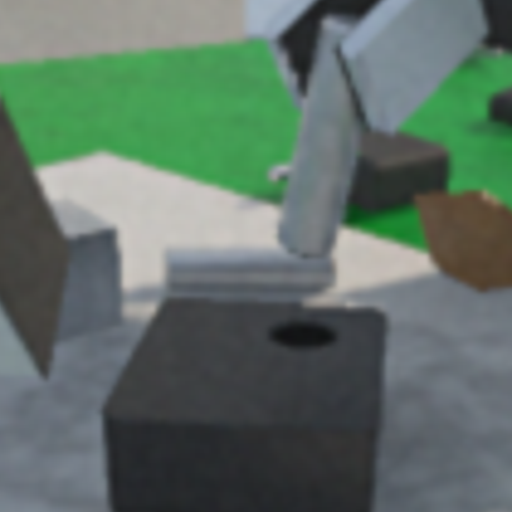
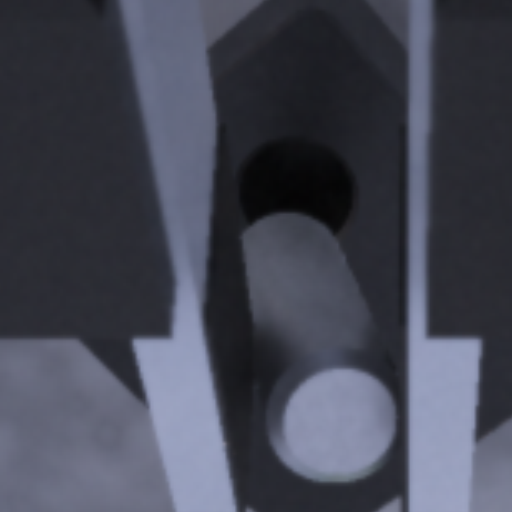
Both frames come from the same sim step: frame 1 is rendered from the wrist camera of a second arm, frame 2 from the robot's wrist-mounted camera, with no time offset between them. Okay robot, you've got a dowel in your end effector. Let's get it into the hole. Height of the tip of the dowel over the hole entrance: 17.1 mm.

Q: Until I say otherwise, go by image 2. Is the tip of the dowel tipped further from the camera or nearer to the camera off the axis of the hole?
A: Further
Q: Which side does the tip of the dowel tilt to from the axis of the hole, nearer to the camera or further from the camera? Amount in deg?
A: Further, 8°
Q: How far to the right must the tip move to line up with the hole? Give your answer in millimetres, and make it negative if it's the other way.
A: 0.0
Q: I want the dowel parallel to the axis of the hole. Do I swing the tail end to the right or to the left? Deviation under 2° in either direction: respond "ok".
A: Left
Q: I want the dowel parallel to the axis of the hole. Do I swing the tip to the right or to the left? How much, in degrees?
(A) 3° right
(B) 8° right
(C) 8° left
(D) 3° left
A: B
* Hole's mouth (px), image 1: (304, 333)
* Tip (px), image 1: (304, 248)
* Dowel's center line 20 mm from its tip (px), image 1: (327, 144)
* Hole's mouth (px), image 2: (295, 198)
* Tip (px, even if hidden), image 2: (286, 264)
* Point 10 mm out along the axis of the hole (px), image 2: (290, 234)
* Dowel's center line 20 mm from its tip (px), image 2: (308, 330)
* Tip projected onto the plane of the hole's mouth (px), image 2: (295, 199)
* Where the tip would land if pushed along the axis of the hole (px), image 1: (303, 333)
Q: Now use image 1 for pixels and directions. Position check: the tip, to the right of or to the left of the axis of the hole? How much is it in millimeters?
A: Left, 0.1 mm
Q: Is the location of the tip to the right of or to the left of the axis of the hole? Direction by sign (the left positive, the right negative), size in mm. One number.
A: 0.1
